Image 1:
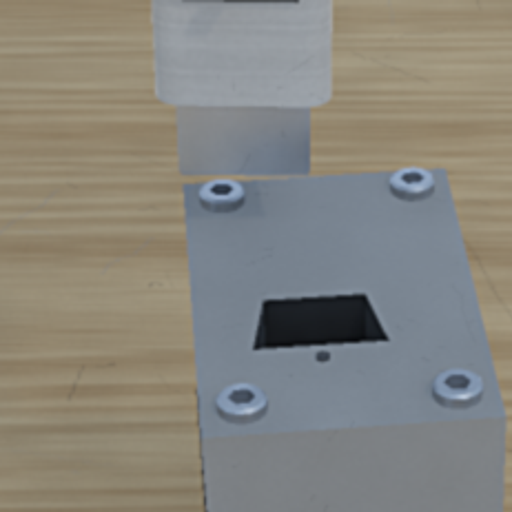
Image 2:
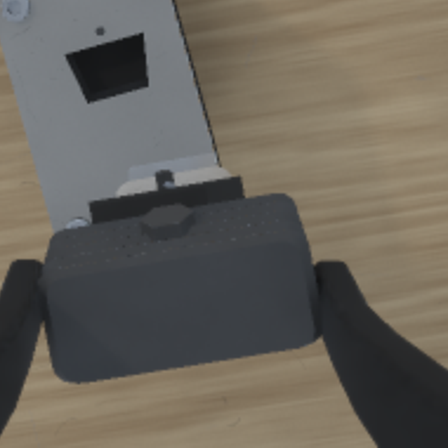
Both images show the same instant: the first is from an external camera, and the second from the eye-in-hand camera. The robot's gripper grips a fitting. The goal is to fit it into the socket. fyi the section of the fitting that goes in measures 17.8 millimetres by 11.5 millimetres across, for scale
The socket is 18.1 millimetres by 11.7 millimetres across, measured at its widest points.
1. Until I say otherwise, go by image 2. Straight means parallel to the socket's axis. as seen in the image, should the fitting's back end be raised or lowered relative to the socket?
it should be raised.
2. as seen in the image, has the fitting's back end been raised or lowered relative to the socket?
it's been lowered.
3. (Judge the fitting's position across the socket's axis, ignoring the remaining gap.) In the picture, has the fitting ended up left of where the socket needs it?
No
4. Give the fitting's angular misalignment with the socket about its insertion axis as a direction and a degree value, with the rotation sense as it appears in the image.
clockwise 5 deg
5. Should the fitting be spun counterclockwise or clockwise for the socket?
Counterclockwise
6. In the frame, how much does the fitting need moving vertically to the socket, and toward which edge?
22.0 mm, toward the top edge
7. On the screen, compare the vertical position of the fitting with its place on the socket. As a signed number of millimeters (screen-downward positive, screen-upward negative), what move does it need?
-22.0 mm
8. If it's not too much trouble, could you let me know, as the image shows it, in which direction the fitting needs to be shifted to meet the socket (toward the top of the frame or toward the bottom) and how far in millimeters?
Toward the top of the frame, 22.0 mm
